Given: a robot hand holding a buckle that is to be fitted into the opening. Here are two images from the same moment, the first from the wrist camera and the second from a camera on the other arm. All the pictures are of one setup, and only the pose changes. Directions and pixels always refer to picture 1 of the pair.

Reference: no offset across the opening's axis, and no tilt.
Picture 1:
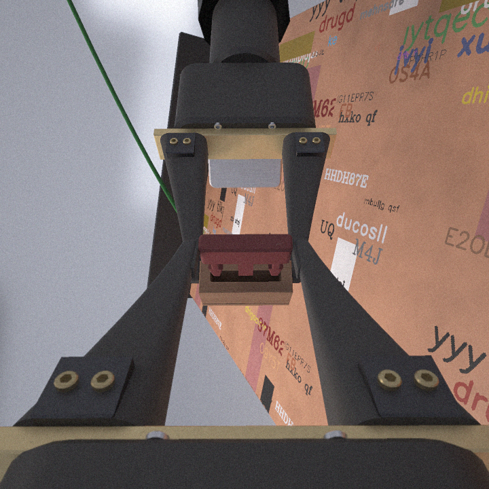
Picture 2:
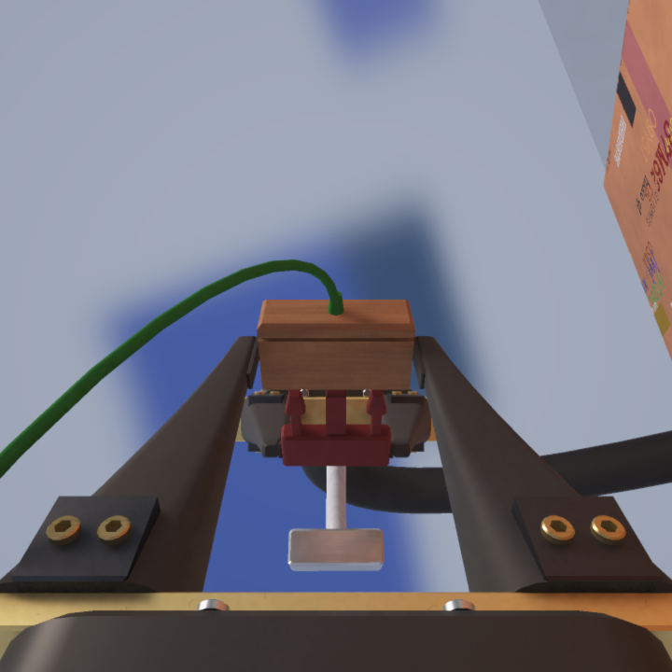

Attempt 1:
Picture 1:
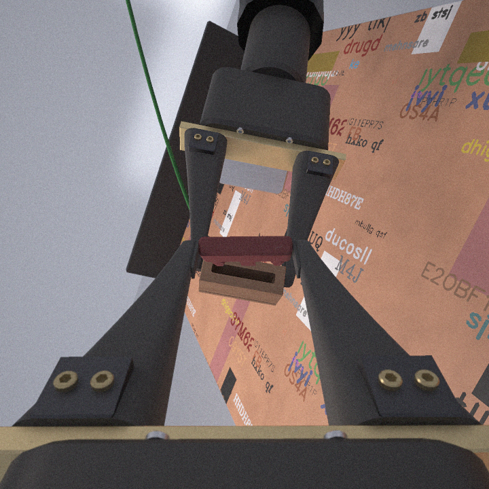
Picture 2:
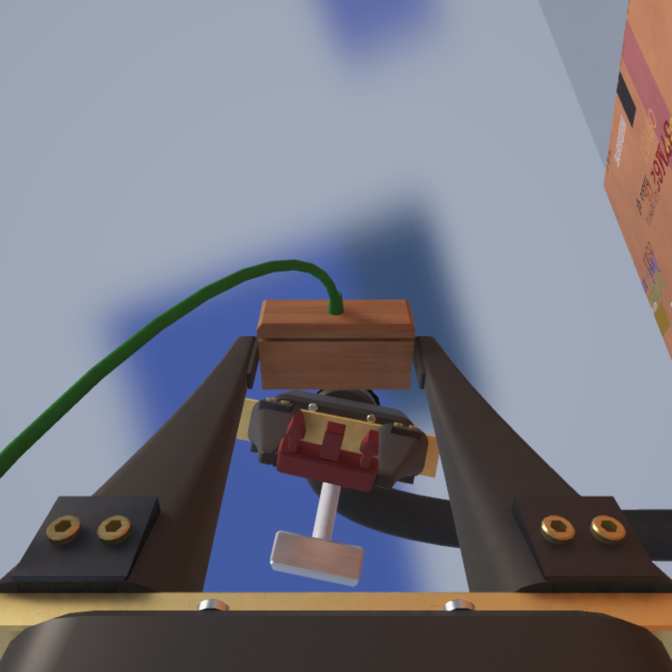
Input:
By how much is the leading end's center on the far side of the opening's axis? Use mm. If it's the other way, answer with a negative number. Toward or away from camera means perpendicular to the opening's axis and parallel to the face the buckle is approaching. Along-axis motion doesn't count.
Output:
-3.3
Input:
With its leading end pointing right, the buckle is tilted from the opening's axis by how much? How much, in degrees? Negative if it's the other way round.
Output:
+6
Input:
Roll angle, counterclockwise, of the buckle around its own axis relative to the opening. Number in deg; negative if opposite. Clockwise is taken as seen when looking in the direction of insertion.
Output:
+9
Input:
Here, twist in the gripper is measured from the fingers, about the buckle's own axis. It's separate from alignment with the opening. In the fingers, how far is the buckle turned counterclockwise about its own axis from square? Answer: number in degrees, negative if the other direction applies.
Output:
0
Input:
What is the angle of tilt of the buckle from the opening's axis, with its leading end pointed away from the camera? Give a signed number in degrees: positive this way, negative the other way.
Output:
+13
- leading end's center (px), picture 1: (248, 260)

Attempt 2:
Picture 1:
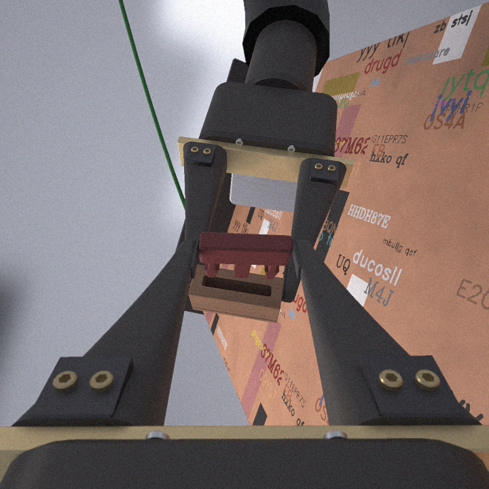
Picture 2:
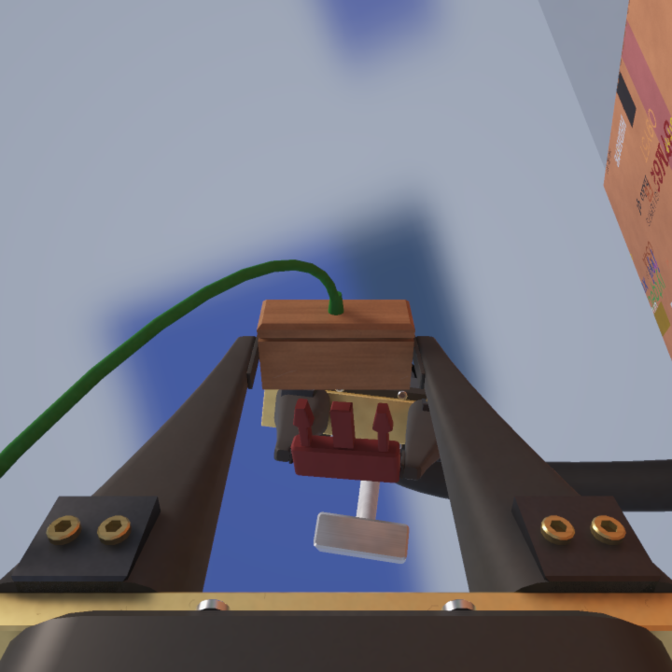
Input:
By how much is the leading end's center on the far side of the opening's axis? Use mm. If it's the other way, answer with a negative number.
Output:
+1.2
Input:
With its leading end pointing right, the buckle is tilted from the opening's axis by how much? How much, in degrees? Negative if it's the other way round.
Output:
-4
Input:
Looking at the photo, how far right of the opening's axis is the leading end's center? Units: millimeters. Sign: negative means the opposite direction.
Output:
+2.0
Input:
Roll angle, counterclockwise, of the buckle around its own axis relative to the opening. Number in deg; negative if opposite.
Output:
+10
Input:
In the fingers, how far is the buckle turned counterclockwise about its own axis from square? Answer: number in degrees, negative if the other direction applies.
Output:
0
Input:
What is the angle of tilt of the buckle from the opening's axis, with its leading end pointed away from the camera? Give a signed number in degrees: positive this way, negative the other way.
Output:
+1
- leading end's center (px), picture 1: (240, 273)

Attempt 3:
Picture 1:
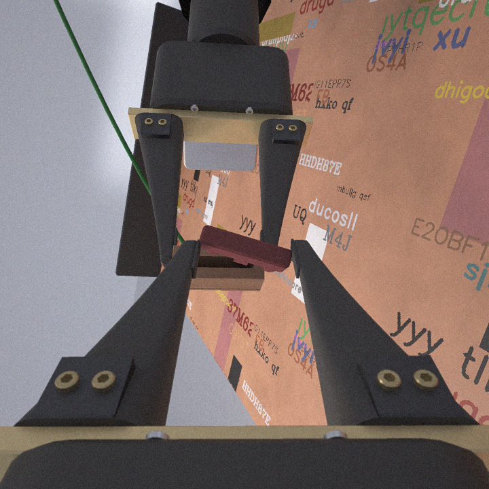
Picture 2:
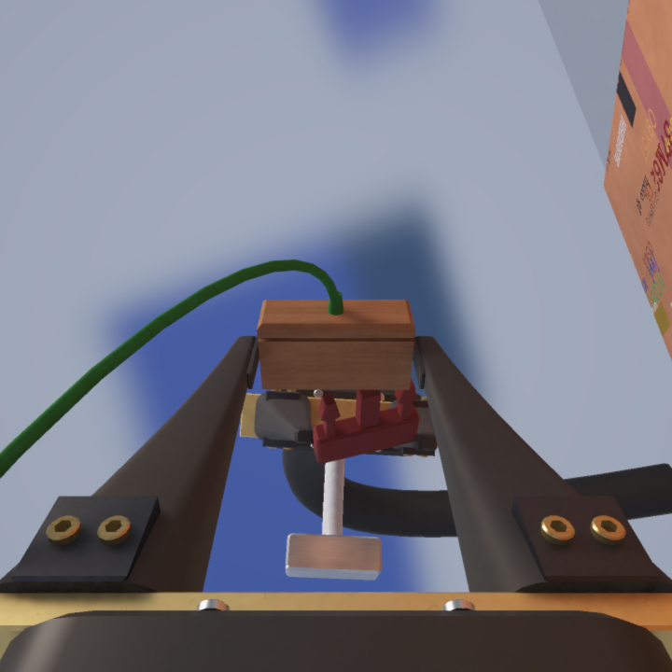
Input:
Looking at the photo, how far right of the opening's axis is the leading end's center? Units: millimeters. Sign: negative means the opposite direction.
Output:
+11.0
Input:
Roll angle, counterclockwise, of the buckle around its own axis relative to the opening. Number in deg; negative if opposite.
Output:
-15
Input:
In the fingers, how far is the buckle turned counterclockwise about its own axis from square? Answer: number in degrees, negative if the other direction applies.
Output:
-16
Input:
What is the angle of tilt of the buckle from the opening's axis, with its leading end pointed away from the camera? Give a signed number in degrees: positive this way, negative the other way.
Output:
+11
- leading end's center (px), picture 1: (241, 258)
